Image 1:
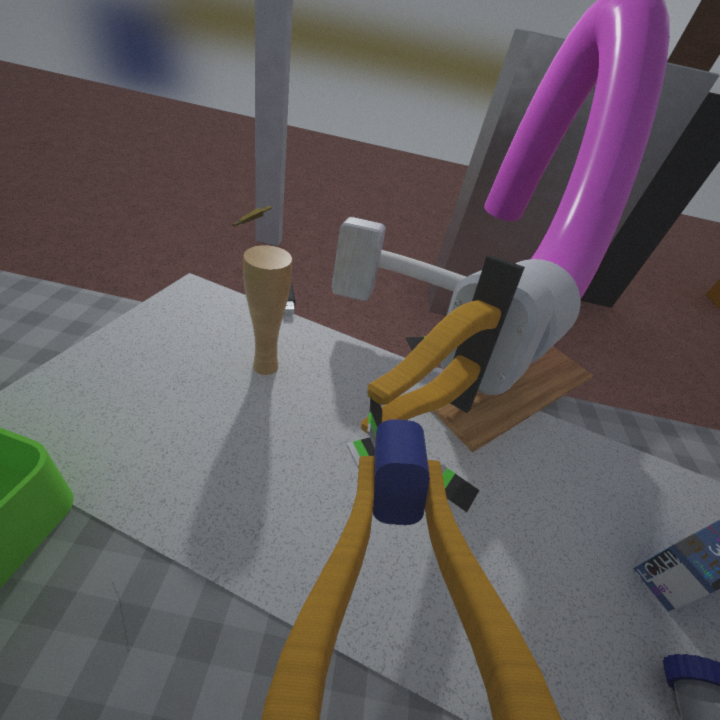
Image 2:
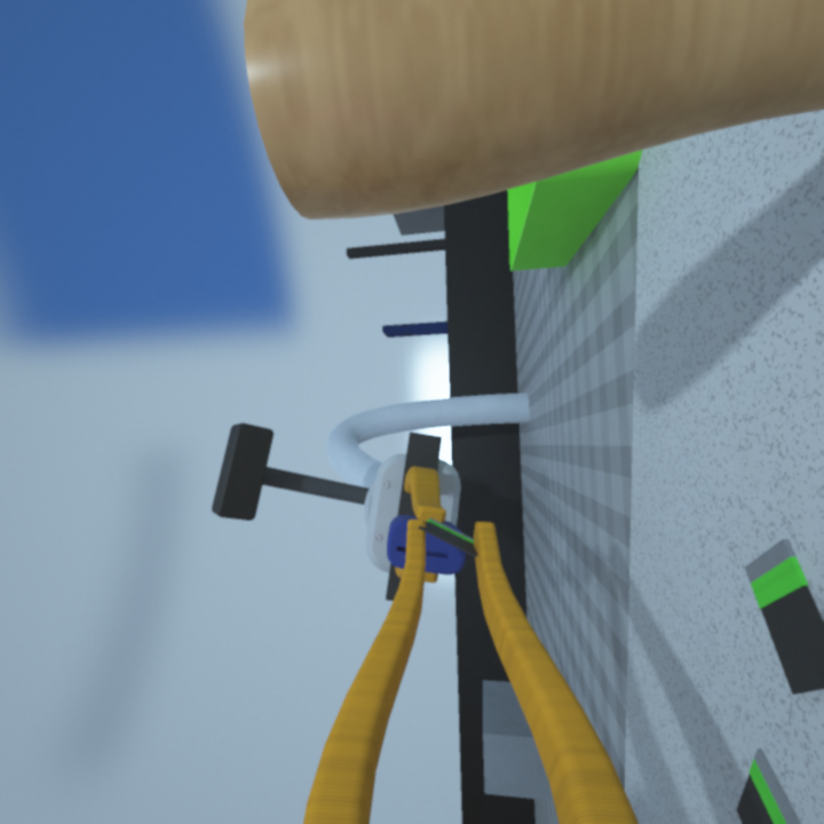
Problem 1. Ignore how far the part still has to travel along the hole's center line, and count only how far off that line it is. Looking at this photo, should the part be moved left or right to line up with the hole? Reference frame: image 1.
It should be moved right.
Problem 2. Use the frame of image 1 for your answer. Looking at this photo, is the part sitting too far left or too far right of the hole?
It's sitting too far left.
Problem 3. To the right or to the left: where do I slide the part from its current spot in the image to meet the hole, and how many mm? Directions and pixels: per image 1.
To the right, 11.4 mm
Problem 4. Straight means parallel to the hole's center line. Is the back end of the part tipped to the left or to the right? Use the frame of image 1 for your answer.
right
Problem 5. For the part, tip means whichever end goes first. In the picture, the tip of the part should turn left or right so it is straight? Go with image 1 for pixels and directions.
right
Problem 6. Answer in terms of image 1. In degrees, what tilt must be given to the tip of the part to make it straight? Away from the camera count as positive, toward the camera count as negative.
-12°
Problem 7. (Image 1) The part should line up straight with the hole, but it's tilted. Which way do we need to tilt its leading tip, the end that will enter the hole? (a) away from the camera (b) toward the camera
b
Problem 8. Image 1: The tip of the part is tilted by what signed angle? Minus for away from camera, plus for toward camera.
-12°
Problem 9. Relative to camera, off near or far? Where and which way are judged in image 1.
Far
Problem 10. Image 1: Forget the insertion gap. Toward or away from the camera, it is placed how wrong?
Too far away from the camera
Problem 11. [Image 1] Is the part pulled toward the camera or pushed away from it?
pushed
